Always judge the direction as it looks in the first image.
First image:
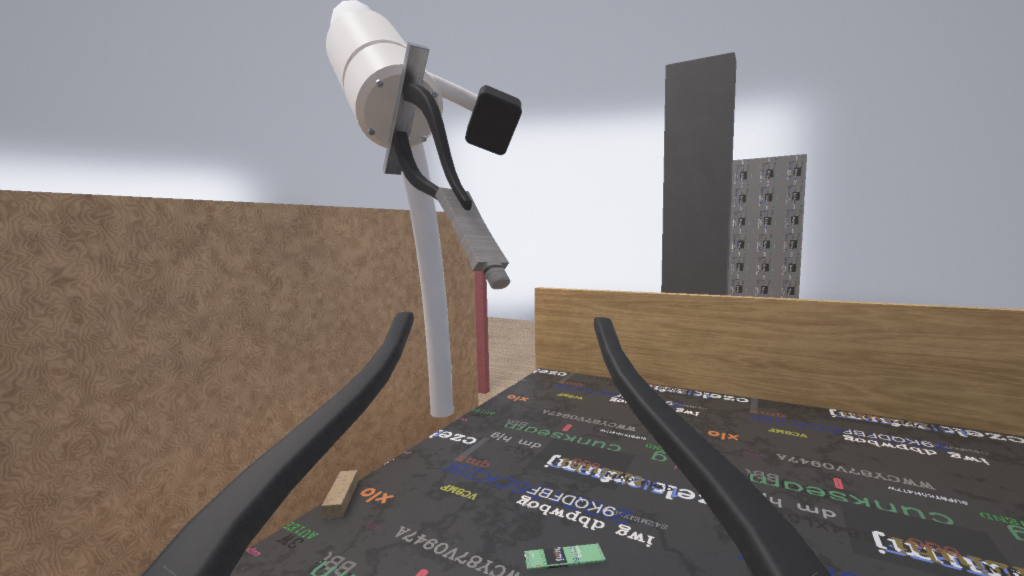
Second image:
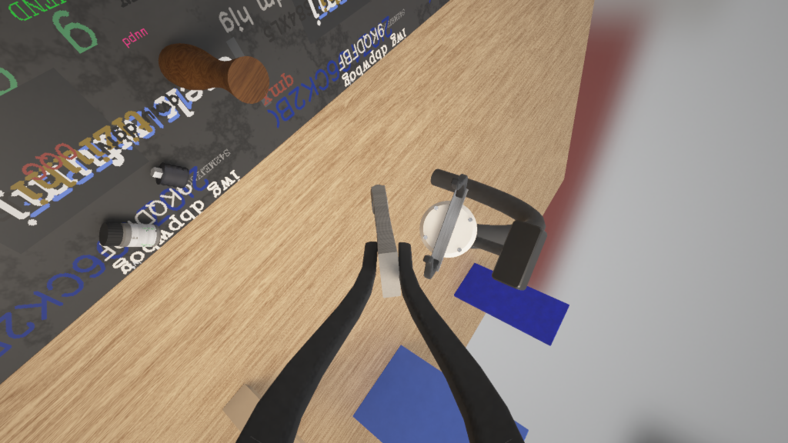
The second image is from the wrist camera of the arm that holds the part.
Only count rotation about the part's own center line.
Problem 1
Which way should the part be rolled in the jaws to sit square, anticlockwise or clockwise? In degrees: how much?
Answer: 6 degrees anticlockwise
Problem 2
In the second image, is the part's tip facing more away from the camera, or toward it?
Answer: away
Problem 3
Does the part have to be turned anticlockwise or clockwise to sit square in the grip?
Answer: anticlockwise
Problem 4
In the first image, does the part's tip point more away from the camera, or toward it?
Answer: toward
